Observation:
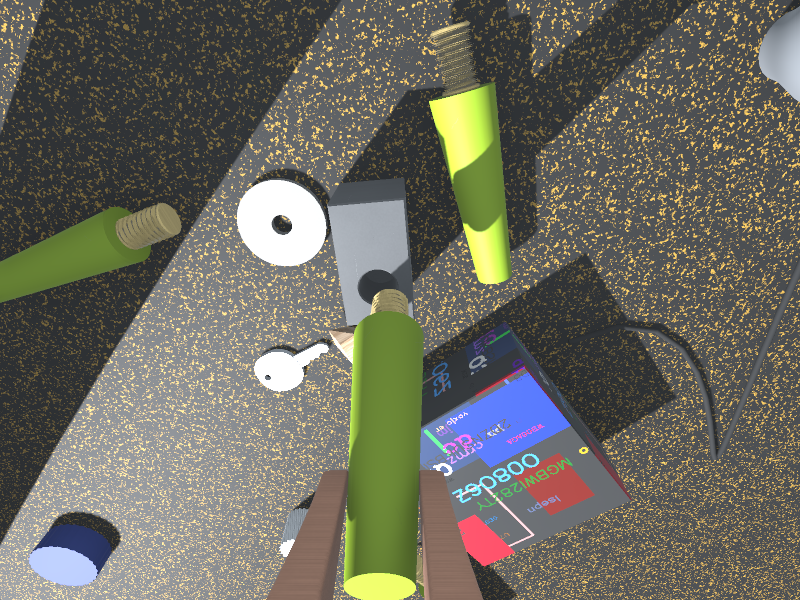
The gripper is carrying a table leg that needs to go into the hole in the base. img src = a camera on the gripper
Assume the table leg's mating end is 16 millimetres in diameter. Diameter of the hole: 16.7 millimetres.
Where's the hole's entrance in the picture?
(378, 287)
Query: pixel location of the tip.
(390, 302)
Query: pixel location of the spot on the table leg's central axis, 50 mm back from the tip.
(386, 392)
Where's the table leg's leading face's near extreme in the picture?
(391, 289)
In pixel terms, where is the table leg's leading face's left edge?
(373, 301)
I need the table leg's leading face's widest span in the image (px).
33 px
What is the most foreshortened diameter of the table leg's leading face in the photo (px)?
27 px
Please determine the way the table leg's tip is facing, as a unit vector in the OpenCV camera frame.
[0.00, -0.60, 0.80]
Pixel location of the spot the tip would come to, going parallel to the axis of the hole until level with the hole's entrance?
(390, 299)
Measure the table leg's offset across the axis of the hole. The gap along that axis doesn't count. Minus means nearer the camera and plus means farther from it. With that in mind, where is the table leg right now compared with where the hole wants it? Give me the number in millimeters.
+5.1 mm
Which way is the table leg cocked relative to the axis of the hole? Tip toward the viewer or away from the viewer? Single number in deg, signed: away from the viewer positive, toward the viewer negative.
-10
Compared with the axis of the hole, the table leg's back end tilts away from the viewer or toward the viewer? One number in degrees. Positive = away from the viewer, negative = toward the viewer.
10
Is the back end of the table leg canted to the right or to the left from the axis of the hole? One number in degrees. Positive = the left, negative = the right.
-1
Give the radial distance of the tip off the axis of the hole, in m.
0.0076 m
